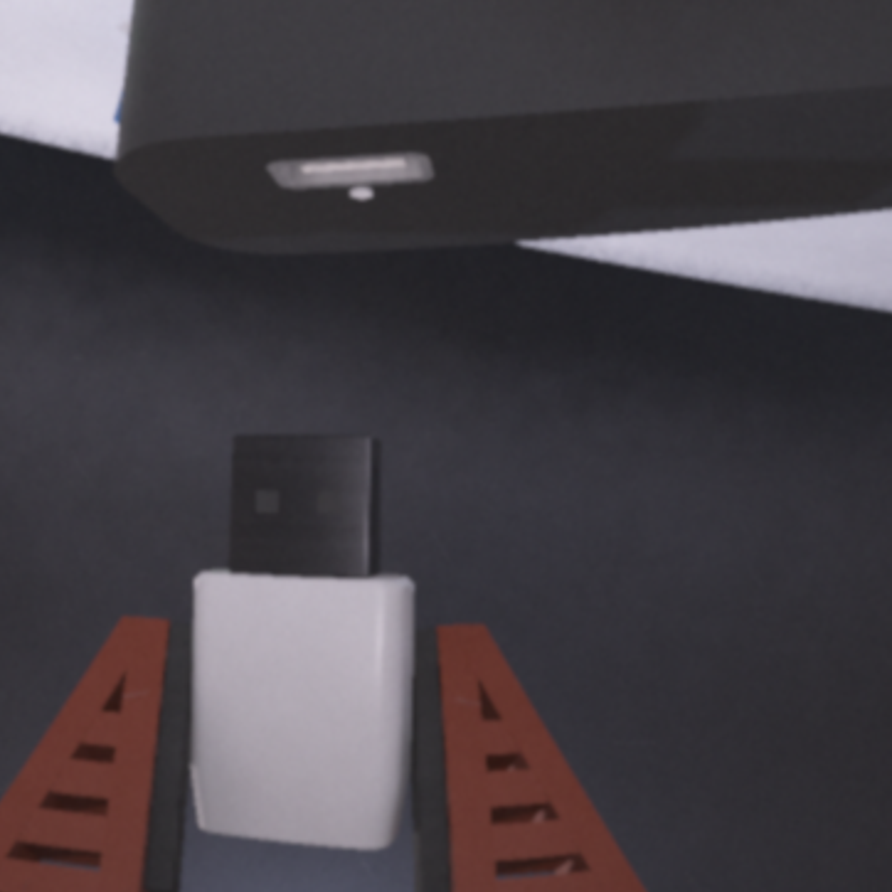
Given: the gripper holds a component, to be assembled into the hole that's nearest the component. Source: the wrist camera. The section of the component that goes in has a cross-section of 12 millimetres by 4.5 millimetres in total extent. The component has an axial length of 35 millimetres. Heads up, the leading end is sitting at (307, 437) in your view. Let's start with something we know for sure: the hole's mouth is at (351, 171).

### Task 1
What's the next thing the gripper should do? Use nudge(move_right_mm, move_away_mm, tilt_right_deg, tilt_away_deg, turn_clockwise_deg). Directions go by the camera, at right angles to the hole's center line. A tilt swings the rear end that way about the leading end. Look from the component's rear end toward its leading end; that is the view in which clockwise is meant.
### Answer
nudge(3.5, -0.8, 0, 0, 2)
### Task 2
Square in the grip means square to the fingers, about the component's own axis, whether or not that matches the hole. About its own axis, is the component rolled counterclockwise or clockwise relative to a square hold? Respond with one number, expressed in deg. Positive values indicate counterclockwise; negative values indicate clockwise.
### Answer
16
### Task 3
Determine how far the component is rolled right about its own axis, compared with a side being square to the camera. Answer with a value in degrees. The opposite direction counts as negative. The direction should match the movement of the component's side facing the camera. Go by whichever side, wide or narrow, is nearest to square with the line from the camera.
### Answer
-16
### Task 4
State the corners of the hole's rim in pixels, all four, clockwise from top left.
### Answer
(276, 165), (416, 156), (423, 176), (290, 184)
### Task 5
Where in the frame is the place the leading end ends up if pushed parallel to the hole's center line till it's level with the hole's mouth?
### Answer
(313, 173)
